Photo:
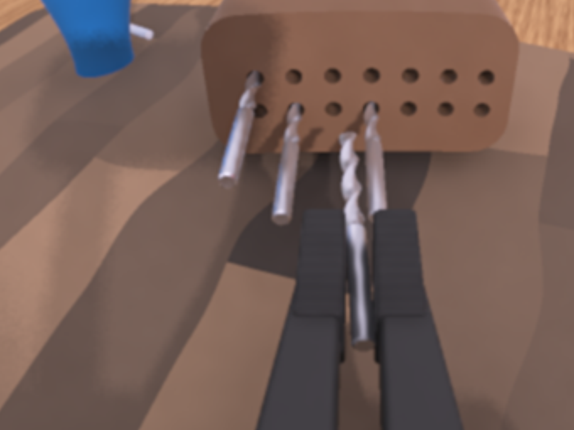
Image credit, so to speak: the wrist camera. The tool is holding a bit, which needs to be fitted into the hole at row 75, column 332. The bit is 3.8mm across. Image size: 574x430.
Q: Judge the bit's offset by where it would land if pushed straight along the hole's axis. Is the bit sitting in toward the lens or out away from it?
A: out

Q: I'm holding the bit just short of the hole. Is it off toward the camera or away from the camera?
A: It's off away from the camera.

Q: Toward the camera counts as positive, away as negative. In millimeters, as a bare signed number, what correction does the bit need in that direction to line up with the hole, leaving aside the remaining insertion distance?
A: 4.1

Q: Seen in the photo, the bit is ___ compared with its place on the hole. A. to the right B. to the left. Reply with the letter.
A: A

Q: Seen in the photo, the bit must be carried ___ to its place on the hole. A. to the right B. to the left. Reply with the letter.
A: B

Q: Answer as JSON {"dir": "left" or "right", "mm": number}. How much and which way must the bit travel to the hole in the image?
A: {"dir": "left", "mm": 3.9}

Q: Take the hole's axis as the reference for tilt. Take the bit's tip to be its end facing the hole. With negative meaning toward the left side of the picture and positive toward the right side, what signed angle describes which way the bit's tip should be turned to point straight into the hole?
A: +2.5°

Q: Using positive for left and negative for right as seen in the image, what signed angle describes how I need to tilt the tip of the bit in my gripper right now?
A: -2.5°

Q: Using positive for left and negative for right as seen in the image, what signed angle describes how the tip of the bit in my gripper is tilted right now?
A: 2.5°
